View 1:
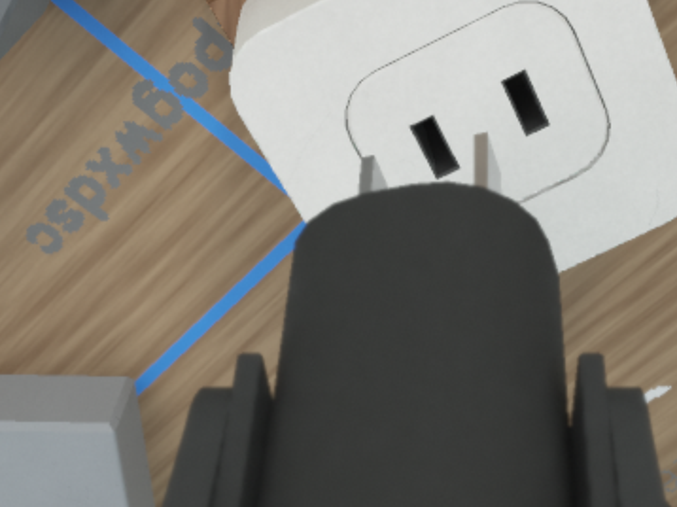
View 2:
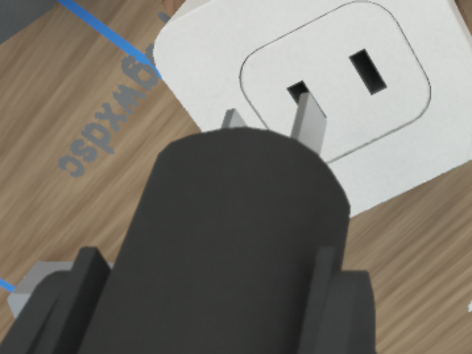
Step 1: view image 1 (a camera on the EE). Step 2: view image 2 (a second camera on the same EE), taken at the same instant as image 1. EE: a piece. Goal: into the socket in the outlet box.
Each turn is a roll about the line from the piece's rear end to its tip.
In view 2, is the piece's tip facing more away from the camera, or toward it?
Away
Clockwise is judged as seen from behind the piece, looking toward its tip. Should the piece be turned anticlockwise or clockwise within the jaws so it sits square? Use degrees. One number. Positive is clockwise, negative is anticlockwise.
14.8
